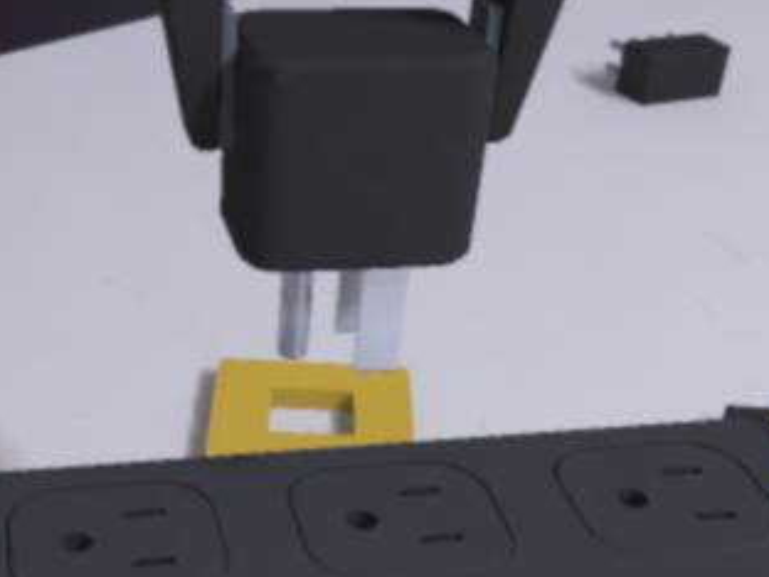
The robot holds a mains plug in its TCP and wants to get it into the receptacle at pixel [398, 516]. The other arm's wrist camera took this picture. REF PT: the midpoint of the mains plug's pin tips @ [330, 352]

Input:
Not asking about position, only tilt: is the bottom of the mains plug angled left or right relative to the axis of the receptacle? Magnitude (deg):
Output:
0 degrees
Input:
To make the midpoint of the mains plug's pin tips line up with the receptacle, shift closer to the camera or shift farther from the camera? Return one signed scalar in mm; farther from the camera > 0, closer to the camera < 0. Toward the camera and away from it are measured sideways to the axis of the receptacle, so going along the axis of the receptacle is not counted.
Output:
-9
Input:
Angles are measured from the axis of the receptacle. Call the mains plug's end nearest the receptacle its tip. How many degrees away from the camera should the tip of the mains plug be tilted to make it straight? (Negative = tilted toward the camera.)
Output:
2°
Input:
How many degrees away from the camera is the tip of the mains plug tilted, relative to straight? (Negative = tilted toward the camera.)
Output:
-2°
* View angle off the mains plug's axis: 64 degrees
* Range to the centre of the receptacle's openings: 20.8 cm
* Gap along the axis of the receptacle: 22 mm
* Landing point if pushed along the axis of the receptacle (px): [320, 478]
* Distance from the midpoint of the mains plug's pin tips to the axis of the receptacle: 15 mm
